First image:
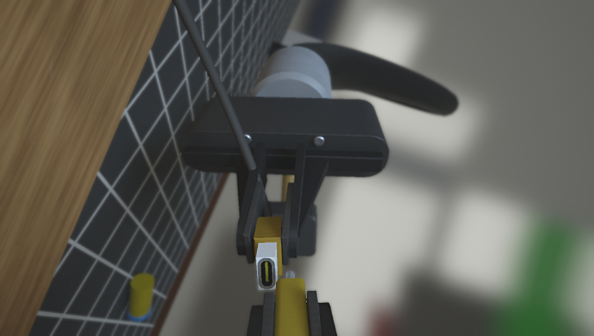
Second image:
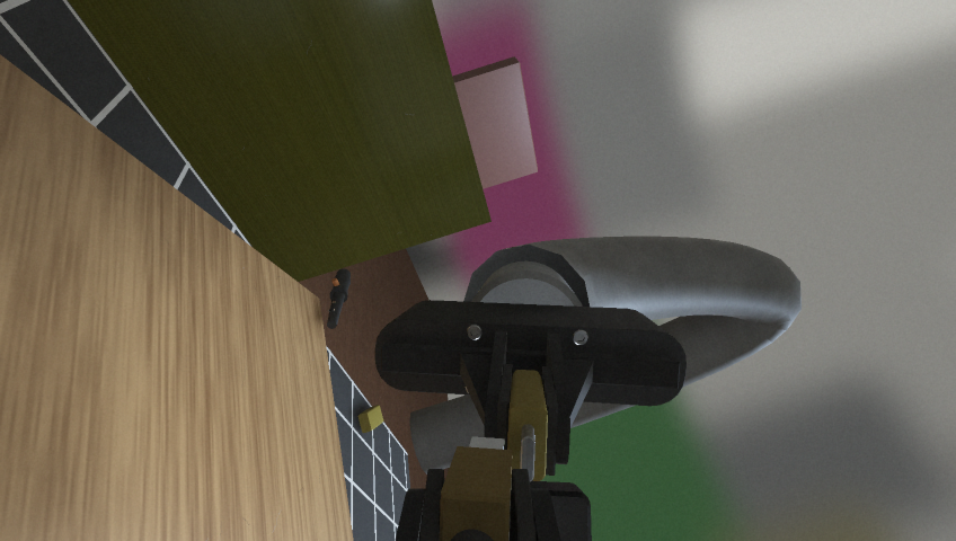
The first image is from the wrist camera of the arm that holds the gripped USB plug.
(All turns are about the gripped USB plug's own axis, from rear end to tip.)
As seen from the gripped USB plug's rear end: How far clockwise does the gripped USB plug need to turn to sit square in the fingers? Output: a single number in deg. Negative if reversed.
0
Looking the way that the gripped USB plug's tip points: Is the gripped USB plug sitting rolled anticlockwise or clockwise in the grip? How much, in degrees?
0°
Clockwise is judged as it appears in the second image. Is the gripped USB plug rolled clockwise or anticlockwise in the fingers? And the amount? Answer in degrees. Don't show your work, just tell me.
0°
